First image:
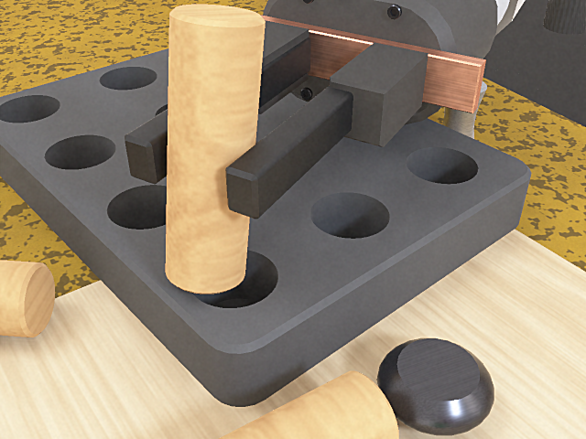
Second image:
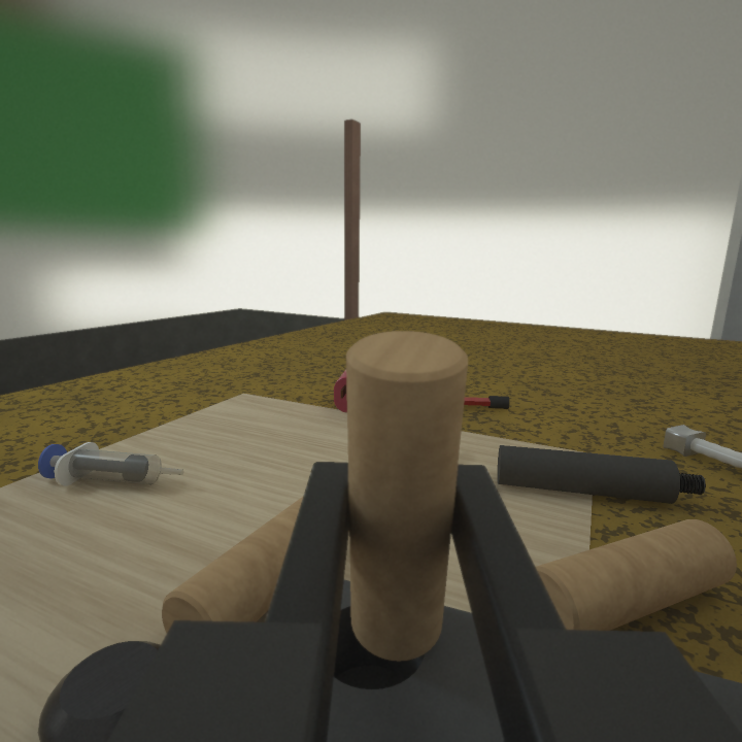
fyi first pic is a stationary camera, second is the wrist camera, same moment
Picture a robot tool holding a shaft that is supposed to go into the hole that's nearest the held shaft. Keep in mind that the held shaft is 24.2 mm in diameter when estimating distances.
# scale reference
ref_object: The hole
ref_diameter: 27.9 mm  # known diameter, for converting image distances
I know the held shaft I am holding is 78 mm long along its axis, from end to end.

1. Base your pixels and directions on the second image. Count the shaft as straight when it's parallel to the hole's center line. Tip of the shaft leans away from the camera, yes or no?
Yes
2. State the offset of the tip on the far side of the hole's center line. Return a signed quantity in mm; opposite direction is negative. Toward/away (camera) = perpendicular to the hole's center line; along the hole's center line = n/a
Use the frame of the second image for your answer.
5
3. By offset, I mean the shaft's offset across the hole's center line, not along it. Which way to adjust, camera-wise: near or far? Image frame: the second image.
Near.
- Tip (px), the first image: [205, 274]
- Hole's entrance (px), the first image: [233, 277]
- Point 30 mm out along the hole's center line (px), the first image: [228, 196]
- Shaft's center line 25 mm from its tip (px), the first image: [209, 200]
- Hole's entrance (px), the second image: [371, 641]
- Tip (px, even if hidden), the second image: [396, 619]
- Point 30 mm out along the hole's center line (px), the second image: [372, 539]
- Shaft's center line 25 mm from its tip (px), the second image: [399, 549]
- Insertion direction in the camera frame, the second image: [-0.01, 0.97, 0.25]
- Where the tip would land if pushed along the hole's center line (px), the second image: [396, 626]
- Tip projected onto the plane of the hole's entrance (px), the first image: [206, 279]
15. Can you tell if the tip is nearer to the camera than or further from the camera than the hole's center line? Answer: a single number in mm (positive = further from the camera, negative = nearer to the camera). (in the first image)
0
